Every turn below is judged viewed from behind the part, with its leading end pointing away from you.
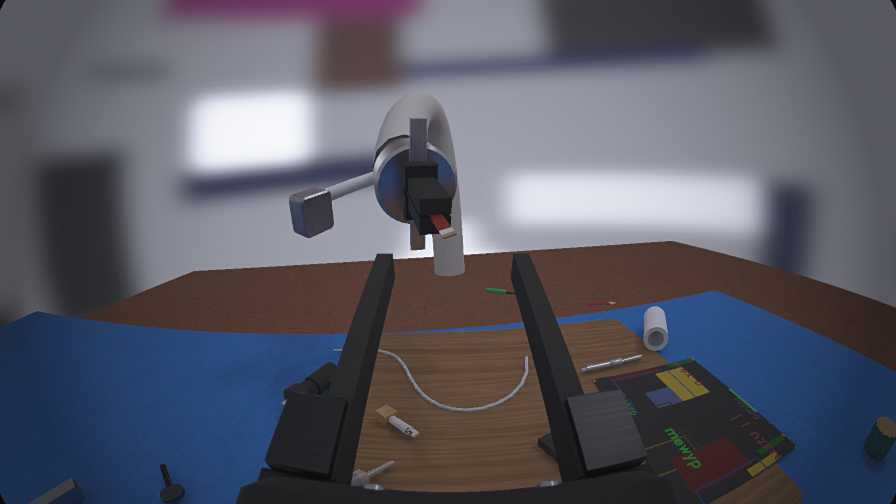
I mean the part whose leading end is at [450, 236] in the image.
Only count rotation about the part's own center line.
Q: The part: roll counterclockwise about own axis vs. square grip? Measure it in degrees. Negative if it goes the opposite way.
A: -14.4

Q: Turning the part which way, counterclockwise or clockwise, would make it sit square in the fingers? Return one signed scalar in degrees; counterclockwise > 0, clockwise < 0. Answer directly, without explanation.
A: 14.4
